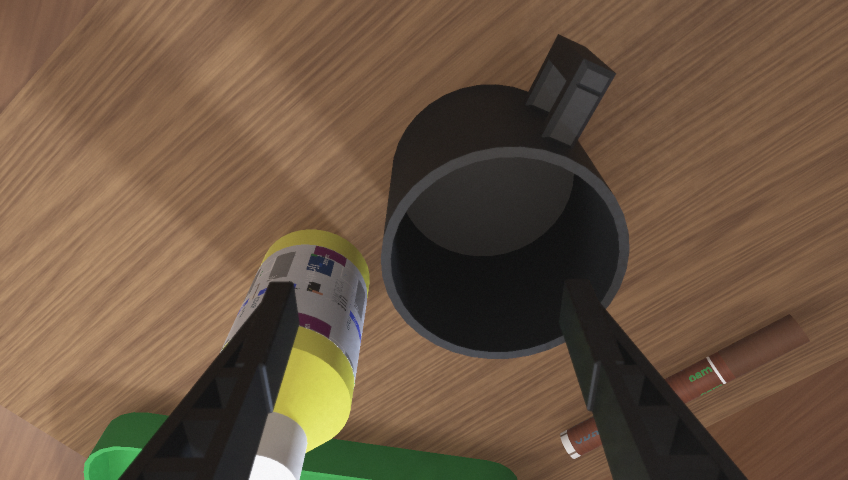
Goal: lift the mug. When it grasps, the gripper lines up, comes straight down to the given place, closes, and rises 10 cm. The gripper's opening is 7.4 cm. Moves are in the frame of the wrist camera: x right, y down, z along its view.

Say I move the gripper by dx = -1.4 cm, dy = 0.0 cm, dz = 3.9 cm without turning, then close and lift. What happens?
The fingers miss it, and close on air.

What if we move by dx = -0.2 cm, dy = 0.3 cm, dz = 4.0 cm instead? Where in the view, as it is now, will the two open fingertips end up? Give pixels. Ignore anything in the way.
[316, 299] and [529, 298]
